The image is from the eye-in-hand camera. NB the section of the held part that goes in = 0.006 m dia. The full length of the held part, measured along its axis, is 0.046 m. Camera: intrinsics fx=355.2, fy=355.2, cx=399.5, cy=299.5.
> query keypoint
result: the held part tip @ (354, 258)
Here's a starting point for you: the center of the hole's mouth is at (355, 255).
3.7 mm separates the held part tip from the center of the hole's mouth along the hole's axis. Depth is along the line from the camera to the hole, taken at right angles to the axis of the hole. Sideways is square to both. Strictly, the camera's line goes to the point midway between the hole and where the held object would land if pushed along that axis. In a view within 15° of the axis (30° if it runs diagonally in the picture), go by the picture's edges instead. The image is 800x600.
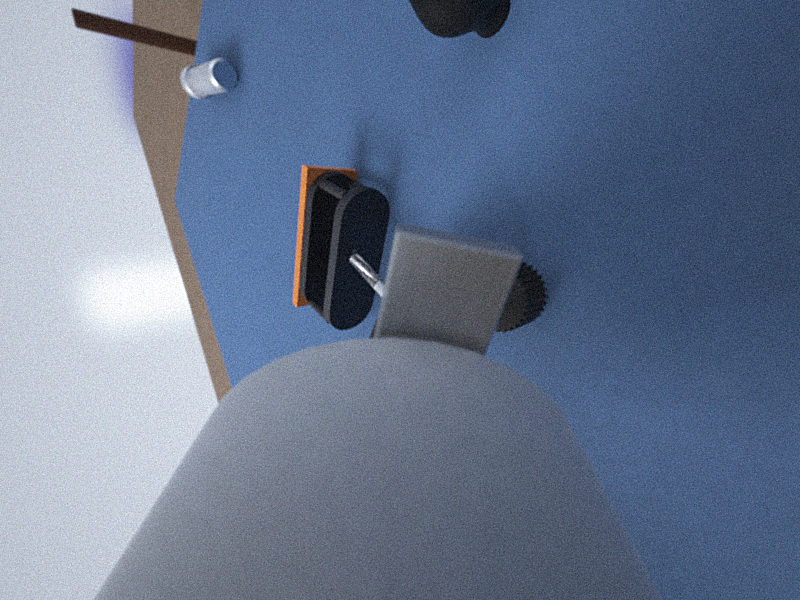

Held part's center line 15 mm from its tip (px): (370, 275)
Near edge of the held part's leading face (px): (351, 256)
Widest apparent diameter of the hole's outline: 13 px
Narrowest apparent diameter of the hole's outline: 9 px
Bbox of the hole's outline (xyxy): [350, 249, 360, 260]
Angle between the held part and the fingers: 39°

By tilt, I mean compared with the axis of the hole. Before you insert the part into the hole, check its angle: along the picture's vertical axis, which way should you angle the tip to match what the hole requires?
Down

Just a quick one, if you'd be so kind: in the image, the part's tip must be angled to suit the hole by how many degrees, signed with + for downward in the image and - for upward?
+8°

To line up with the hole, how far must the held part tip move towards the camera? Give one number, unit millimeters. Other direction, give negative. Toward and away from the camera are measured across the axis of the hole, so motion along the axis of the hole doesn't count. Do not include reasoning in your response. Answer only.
-2.7

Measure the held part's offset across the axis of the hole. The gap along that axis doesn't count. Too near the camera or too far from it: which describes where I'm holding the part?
Too near the camera.
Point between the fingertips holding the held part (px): (397, 302)
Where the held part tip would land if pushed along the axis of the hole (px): (350, 255)

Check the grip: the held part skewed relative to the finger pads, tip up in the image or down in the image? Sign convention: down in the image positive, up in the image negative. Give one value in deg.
-8
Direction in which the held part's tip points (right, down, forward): [-0.57, -0.60, 0.56]
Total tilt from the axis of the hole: 9°
